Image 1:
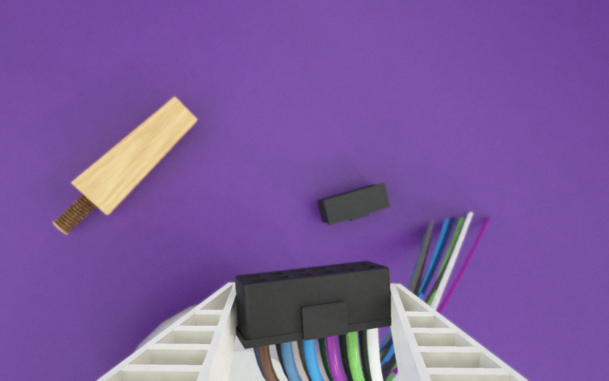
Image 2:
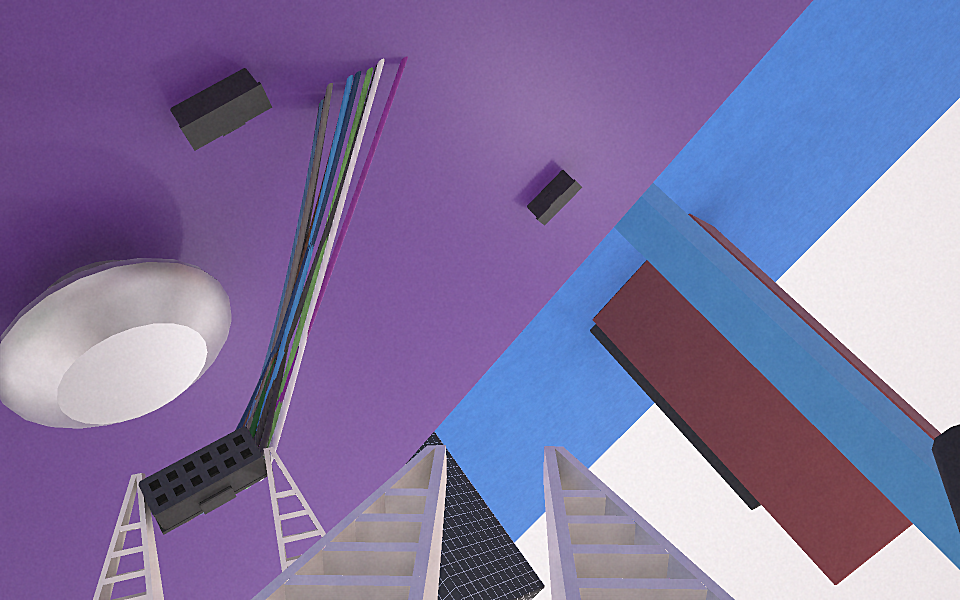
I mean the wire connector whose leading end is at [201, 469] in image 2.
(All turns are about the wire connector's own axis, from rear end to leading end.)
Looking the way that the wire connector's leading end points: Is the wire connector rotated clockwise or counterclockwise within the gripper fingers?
Clockwise

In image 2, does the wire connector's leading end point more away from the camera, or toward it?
Toward
